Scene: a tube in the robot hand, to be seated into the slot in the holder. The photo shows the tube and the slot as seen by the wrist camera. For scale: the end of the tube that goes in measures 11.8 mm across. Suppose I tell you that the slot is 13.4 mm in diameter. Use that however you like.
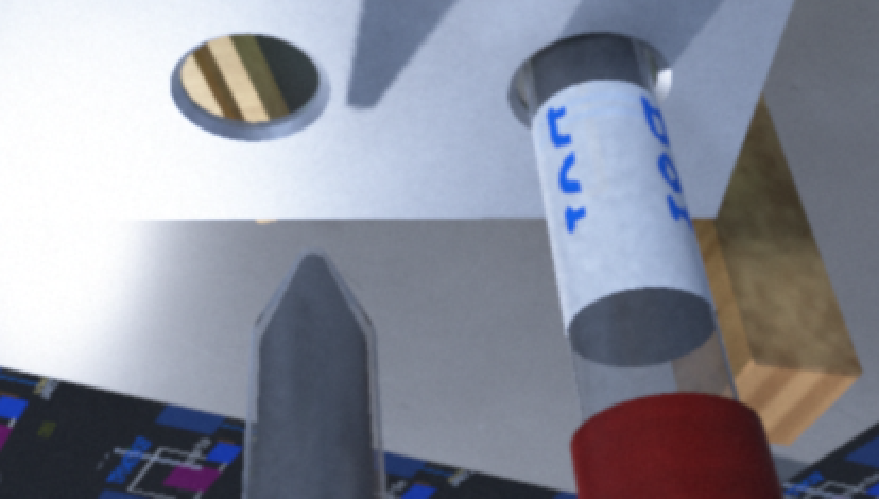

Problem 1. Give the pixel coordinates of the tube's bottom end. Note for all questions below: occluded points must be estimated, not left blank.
[313, 257]
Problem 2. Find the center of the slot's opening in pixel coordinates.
[250, 89]
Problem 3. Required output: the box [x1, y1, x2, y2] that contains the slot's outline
[179, 40, 319, 135]
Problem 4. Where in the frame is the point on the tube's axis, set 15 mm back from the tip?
[313, 378]
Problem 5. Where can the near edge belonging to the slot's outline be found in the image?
[250, 40]
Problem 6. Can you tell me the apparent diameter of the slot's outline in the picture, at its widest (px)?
140
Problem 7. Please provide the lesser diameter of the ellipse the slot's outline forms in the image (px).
95
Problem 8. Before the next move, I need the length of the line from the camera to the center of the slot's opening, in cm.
11.6 cm
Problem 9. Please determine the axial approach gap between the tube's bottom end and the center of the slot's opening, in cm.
0.72
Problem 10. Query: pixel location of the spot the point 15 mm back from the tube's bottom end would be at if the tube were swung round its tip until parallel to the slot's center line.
[312, 394]
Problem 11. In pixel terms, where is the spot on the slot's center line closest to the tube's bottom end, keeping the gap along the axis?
[246, 147]
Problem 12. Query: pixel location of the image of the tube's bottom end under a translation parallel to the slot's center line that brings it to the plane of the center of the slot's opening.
[313, 199]
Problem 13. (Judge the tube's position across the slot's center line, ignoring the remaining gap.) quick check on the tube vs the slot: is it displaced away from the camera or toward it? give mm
away from the camera, 16.8 mm
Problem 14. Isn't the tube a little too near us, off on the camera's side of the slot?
No
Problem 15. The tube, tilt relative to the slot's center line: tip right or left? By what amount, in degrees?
0°
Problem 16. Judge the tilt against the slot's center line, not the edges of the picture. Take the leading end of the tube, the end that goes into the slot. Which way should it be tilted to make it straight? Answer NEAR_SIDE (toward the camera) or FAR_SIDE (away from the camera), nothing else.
NEAR_SIDE
